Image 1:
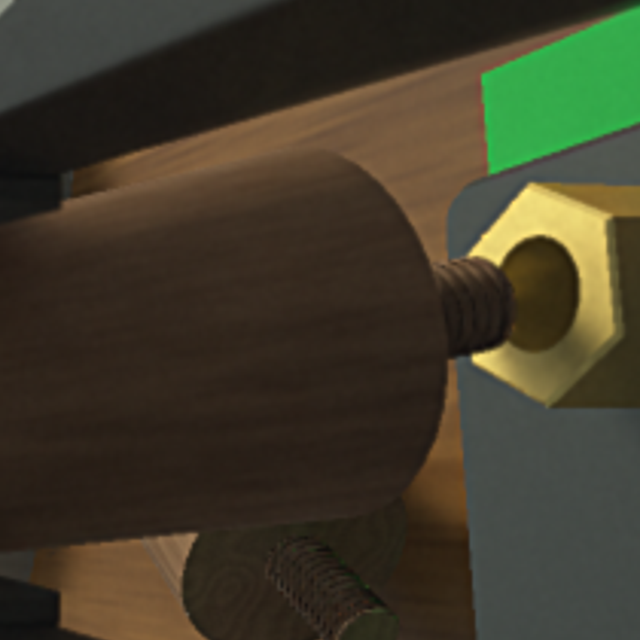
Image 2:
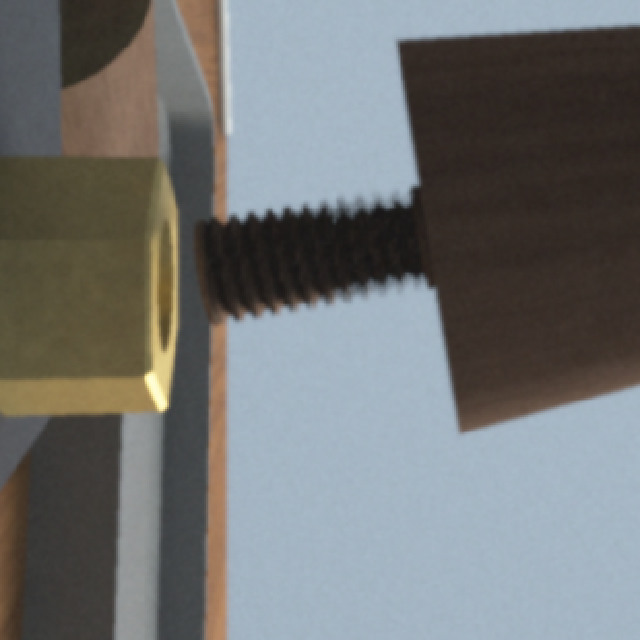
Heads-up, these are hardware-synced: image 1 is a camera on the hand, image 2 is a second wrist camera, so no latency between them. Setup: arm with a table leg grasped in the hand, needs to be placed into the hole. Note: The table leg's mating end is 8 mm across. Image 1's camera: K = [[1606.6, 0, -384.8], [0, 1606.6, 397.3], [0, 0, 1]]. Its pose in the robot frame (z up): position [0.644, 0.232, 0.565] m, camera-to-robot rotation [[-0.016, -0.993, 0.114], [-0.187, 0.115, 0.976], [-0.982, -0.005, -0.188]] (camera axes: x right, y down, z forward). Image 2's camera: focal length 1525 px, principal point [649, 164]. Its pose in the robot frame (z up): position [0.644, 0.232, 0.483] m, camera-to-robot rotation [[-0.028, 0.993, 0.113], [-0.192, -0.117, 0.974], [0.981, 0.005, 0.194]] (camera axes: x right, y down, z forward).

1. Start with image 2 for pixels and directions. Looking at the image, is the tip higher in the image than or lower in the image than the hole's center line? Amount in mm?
Higher, 0.9 mm
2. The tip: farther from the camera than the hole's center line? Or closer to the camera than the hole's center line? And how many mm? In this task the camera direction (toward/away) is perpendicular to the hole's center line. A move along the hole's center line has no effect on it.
Farther, 3.0 mm
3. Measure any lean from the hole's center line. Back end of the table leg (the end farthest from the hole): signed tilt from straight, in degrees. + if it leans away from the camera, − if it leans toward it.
-3°
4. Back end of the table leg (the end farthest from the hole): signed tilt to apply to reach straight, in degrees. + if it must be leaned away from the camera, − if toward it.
3°
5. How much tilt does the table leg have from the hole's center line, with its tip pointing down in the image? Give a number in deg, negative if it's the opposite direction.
9
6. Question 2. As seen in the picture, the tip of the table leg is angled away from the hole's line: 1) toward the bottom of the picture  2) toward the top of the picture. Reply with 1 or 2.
1
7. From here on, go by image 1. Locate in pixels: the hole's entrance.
[535, 294]
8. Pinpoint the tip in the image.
[481, 304]
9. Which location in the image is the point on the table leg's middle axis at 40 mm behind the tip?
[28, 381]
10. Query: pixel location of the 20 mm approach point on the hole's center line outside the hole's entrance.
[303, 289]
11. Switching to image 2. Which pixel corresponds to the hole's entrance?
[165, 285]
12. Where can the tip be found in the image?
[204, 273]
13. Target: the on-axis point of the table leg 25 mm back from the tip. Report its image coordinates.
[551, 216]
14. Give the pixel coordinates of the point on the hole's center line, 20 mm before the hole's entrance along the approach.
[457, 282]
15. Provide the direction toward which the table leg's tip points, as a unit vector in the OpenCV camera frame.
[-0.98, 0.16, -0.15]
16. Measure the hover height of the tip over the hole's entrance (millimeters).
2.3 mm
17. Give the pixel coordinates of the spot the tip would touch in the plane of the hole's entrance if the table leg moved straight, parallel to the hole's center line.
[170, 273]
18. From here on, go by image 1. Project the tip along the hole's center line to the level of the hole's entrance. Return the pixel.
[506, 304]
